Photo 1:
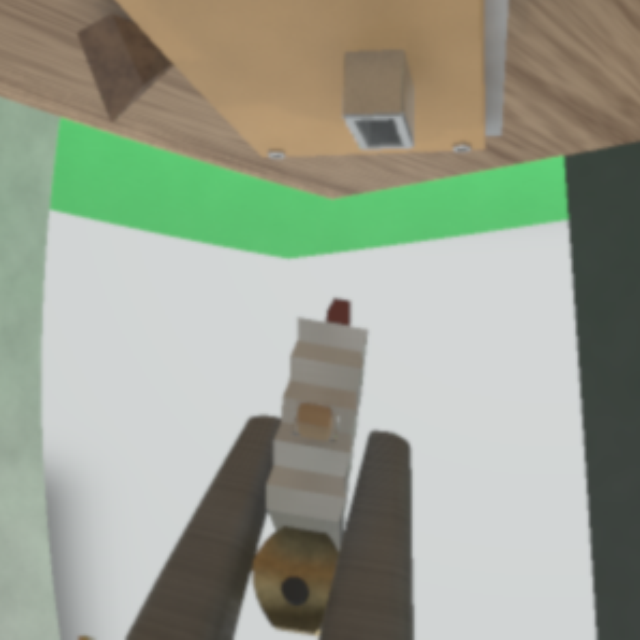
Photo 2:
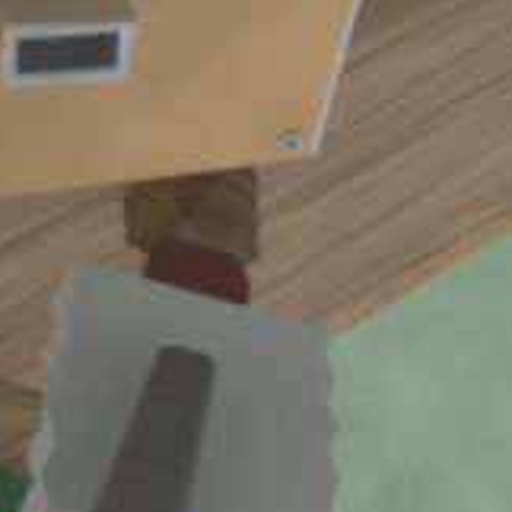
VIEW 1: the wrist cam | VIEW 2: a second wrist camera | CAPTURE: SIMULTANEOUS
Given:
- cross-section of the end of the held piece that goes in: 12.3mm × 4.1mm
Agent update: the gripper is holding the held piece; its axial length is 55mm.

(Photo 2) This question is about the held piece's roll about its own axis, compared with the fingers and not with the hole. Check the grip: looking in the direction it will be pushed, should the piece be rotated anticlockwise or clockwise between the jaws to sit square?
It should be rotated anticlockwise between the jaws.
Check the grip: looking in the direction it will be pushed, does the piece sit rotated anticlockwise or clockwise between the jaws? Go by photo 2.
It sits rotated clockwise between the jaws.
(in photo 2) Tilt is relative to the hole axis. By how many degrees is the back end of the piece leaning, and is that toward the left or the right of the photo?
24°, toward the left.
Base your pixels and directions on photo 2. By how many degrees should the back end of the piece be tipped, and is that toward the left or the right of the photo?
24°, toward the right.
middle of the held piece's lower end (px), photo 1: (341, 310)
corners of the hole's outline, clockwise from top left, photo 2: (19, 41), (122, 33), (117, 68), (17, 76)
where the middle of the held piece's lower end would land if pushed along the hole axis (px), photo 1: (341, 150)
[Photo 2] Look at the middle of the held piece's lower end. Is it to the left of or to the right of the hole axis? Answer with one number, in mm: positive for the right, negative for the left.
5
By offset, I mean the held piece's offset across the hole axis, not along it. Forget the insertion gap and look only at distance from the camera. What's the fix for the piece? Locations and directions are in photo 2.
Move it toward the camera.
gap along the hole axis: 29 mm
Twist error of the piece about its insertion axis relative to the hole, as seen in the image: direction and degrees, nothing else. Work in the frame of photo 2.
clockwise 11°
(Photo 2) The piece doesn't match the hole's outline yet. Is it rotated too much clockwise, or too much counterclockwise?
It's rotated too much clockwise.
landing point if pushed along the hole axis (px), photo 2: (125, 99)
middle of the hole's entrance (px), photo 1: (380, 133)
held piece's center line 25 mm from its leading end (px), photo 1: (319, 447)
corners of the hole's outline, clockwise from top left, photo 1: (356, 121), (392, 119), (401, 145), (369, 146)
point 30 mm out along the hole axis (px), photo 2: (138, 219)
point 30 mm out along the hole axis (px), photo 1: (382, 312)
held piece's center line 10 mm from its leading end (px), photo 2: (192, 319)
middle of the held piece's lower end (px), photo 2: (197, 251)
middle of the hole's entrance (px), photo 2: (69, 55)
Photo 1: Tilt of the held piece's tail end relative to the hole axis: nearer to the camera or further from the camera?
nearer
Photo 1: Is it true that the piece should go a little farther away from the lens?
No
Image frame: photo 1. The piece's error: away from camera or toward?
Away from the camera.
